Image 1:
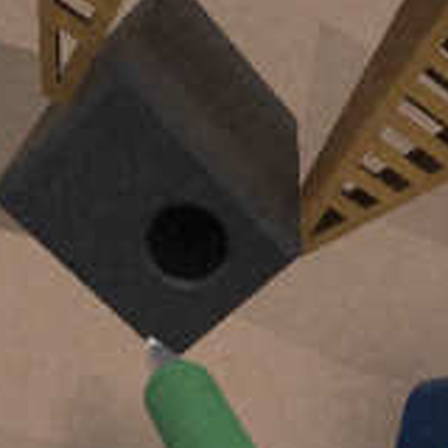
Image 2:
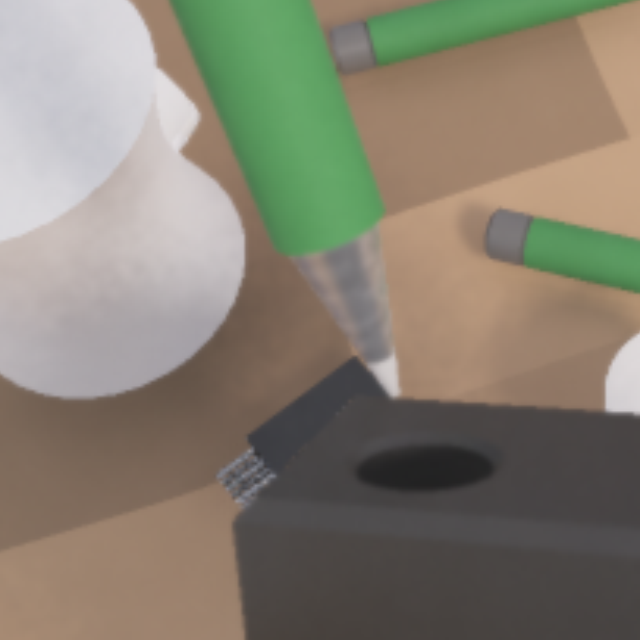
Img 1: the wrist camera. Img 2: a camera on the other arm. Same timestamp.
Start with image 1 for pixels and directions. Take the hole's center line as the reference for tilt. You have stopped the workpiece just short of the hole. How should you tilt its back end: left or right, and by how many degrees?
Left, 19°
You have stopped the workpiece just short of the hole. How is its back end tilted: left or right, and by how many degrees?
Right, 19°
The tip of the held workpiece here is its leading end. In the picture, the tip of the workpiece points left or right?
left
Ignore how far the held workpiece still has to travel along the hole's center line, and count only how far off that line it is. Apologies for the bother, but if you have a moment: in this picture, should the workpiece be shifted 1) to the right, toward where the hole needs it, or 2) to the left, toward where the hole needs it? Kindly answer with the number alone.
1
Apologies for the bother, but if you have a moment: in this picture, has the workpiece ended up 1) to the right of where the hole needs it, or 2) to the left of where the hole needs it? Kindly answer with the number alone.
2
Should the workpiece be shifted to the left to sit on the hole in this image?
No
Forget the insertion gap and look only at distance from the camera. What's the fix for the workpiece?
Move it toward the camera.
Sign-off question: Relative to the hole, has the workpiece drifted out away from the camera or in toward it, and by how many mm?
Out away from the camera, 17 mm
